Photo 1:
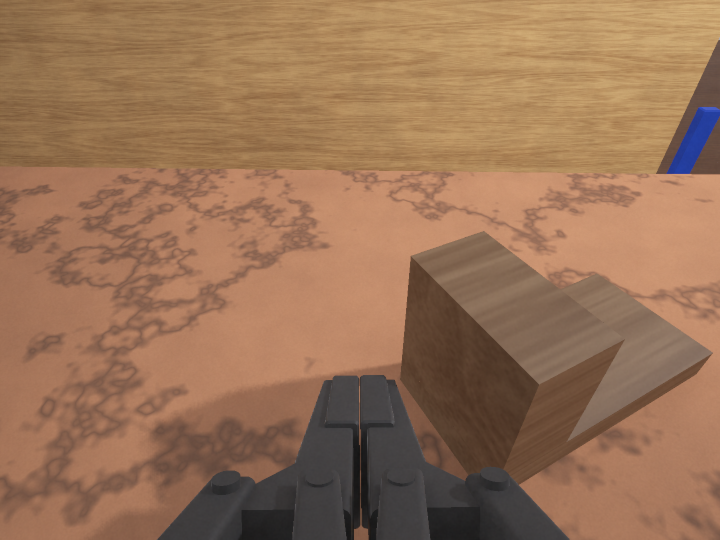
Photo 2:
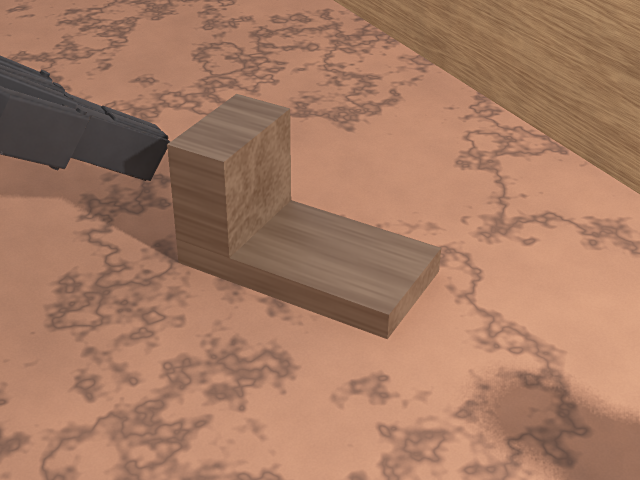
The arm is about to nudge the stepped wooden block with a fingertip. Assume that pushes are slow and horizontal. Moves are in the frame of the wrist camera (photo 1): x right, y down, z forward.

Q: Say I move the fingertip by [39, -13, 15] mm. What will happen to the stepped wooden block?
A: It slides along with almost no turn.
